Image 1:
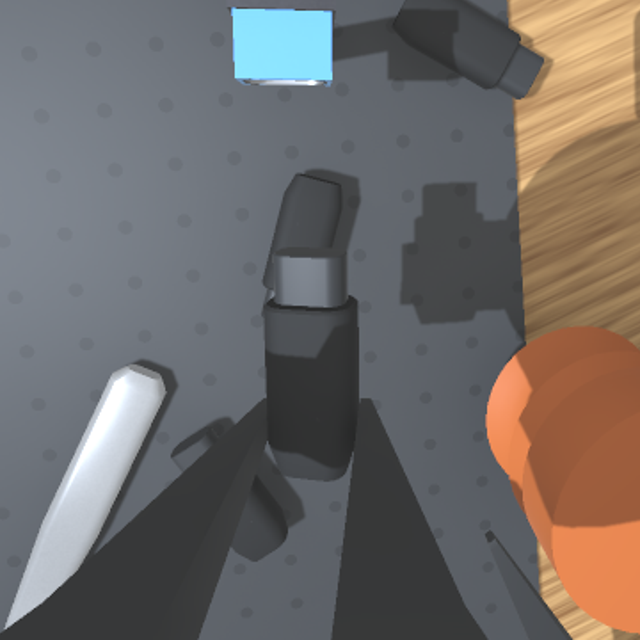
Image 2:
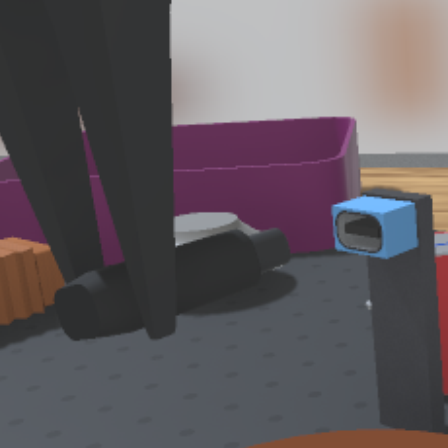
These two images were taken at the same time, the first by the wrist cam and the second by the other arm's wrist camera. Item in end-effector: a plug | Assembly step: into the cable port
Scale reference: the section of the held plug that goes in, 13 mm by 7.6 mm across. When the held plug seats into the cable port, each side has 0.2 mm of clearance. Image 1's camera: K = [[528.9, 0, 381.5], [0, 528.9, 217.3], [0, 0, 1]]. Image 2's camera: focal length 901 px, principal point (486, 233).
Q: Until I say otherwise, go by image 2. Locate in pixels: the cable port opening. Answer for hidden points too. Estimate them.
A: (358, 231)
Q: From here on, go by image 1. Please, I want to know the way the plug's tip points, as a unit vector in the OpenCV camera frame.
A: [0.00, -0.99, -0.15]
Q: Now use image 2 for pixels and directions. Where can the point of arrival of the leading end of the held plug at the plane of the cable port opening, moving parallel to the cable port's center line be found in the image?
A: (369, 215)
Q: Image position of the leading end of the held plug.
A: (268, 249)
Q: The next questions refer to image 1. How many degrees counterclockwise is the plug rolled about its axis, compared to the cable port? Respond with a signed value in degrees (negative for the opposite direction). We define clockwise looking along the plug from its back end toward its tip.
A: 17
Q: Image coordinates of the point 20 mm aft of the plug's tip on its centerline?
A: (312, 357)
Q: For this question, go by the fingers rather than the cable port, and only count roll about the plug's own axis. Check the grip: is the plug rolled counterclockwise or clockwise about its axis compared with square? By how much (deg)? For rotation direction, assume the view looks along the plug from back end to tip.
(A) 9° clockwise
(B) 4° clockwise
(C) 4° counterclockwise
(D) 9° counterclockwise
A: D
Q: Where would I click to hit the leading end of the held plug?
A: (310, 251)
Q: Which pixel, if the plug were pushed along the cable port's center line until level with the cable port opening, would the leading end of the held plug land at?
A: (307, 80)
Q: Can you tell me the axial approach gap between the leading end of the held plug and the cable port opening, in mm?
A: 30
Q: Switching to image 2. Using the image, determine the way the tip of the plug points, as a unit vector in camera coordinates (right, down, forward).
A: [0.58, -0.24, 0.78]
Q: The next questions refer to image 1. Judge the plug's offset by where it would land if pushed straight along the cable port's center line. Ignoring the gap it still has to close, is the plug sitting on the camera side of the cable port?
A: Yes
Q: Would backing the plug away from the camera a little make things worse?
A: No
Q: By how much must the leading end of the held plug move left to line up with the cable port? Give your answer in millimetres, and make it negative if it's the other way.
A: 4
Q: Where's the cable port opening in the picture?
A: (285, 82)
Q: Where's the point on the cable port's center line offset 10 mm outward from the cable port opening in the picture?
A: (287, 139)
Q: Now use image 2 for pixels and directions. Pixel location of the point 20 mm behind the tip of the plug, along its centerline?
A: (185, 276)
